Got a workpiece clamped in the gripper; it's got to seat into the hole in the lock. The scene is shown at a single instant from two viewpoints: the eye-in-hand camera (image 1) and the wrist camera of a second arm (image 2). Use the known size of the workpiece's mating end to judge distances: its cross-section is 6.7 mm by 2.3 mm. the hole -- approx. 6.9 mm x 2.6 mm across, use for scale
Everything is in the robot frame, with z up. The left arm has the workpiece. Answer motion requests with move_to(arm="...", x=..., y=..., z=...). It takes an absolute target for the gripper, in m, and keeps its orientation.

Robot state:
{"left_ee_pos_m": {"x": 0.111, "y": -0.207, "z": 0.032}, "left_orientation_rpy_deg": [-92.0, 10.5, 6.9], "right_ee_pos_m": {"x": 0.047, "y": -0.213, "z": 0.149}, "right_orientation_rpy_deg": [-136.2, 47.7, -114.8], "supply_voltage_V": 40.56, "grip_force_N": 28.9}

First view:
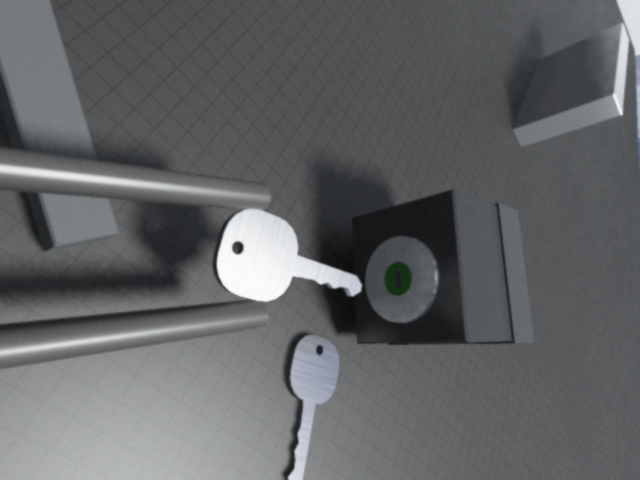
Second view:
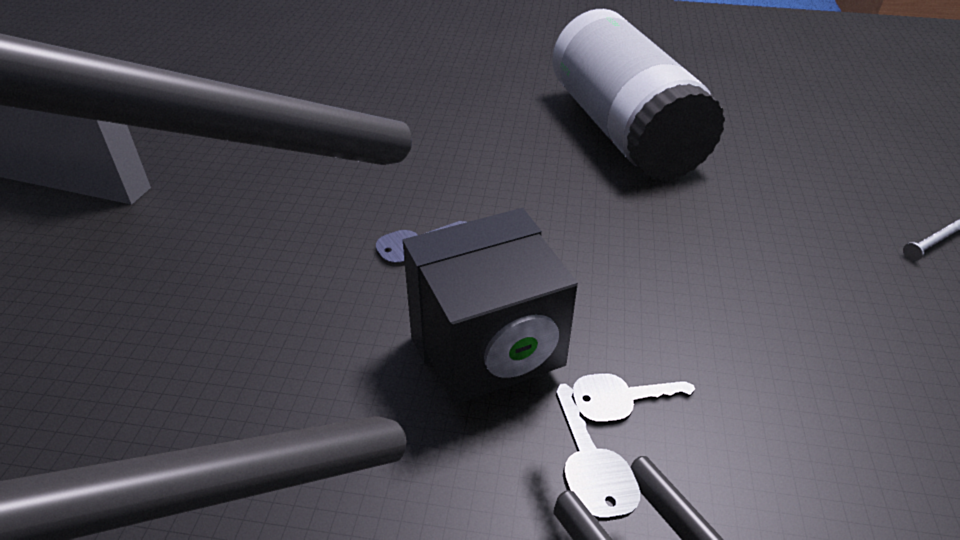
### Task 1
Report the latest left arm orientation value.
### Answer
[-92.0, 10.5, 6.9]
